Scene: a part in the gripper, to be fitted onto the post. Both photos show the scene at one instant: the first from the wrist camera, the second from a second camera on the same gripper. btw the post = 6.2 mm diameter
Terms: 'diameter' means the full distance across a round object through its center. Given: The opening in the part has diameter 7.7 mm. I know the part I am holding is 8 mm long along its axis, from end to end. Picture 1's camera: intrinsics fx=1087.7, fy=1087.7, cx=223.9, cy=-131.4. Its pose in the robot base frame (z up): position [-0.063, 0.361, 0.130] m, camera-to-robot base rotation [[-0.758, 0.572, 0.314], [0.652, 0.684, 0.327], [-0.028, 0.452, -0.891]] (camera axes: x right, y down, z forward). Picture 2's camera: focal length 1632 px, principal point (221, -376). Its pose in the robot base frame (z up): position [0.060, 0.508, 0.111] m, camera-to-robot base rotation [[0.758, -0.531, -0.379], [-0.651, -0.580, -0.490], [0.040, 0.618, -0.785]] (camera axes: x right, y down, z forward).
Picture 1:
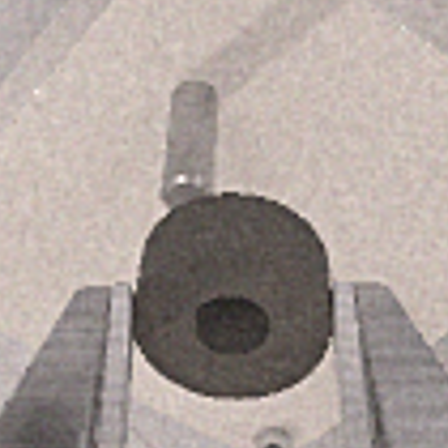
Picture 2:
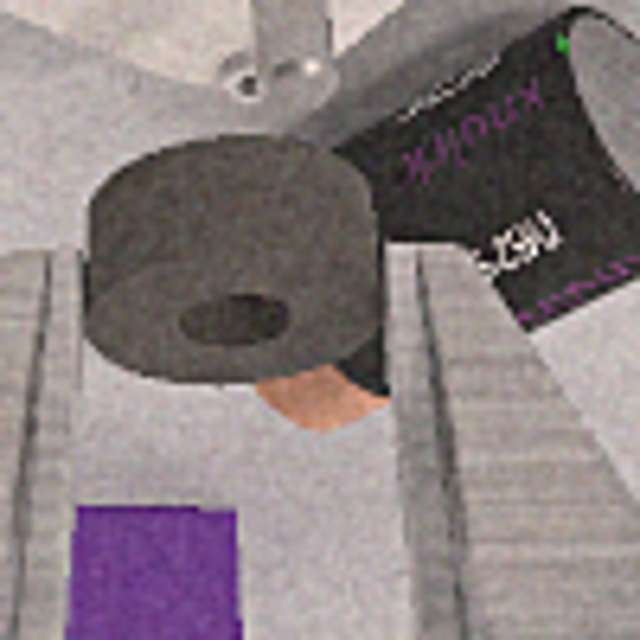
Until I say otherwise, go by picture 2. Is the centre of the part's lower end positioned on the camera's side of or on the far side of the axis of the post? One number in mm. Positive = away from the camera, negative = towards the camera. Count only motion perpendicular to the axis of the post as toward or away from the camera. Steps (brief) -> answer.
Picture 2: leading end at (228, 207), post at (298, 92)
Picture 1: leading end at (234, 267), post at (186, 199)
Let g be the gap along the axis, d the offset away from picture 2's camera, and s the offset to the right in picture 2
s ≈ -5.6 mm
In picture 2 it looks 7.3 mm out along the axis: 0.81 g + 0.58 d + 0.02 s = 7.3
In picture 1 it looks 6.4 mm out along the axis: 0.69 g - 0.71 d + 0.1 s = 6.4
Solving: g = 9.5 mm, d = -0.5 mm
Answer: -0.5
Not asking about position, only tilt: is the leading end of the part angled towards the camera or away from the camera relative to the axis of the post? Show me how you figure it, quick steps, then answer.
Leading end at (228, 207)
10 mm back along its center line: (238, 351)
If it were straight, that would be at (235, 346)
The difference has a component of 5.9 px away from the camera
At about 7.84 px/mm, that's 5.9 / 7.84 = 0.8 mm
Its back end leans asin(0.8 / 10) = 5° that way, so its leading end points towards the camera
Answer: Towards
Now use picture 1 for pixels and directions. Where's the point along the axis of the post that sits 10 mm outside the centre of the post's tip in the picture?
(181, 268)
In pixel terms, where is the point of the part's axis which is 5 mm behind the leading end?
(232, 302)
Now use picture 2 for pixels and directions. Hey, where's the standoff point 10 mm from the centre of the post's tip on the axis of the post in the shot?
(309, 213)
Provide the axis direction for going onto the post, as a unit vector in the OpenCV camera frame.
[-0.04, -0.62, 0.79]
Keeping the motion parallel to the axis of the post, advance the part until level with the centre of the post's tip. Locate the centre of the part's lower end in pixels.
(222, 93)
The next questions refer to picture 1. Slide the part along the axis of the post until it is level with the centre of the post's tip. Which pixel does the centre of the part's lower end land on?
(236, 202)
